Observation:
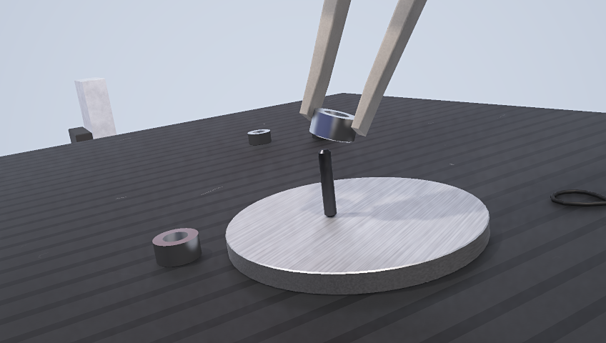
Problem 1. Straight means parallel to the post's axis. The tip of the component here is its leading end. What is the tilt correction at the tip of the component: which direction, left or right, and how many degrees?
Right, 18.2°
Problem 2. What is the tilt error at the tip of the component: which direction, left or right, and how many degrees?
Left, 18.2°
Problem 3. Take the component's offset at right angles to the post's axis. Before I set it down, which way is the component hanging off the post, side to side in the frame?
Right
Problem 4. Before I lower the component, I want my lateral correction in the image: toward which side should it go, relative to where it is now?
The left.
